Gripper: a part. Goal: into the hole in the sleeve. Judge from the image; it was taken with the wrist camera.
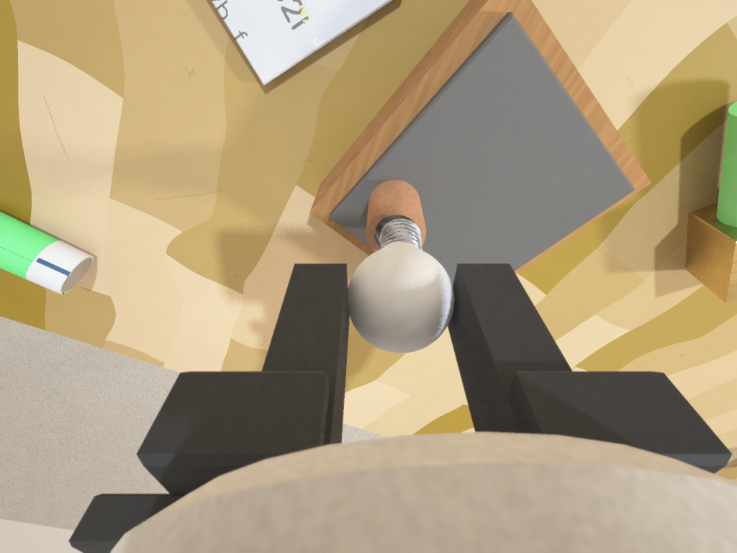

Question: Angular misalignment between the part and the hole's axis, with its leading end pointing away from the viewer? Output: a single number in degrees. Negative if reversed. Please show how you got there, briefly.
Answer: If it were straight, the part would be seen about 32° from end-on
It's seen about 33° from end-on
Its tail end leans 33 - 32 = 1° away from the viewer, so its leading end points toward the viewer
Final answer: -1

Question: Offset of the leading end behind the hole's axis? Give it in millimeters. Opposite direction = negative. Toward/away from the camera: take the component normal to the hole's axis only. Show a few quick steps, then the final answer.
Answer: Leading end at (400,235), hole at (396,234)
Gap along the axis ≈ 1.8 mm
Pushed straight in, it lands at (400,232)
Its miss has a component of 1.6 px toward the viewer
Scale that way ≈ 2.52 px/mm
Offset = 1.6 / 2.52 = 0.6 mm
Final answer: -0.6

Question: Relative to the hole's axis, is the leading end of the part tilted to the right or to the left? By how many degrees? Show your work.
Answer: Leading end at (400,235)
30 mm back along its center line: (399,296)
If it were straight, that would be at (405,295)
The difference has a component of 6.2 px to the left
At about 3.77 px/mm, that's 6.2 / 3.77 = 1.6 mm
Its tail end leans asin(1.6 / 30) = 3° that way, so its leading end points to the right
Final answer: 3° right
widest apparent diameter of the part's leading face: 40 px
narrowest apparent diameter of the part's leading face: 33 px
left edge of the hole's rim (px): (374,236)
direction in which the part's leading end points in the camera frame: [0.08, -0.64, 0.76]
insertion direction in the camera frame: [0.03, -0.62, 0.78]
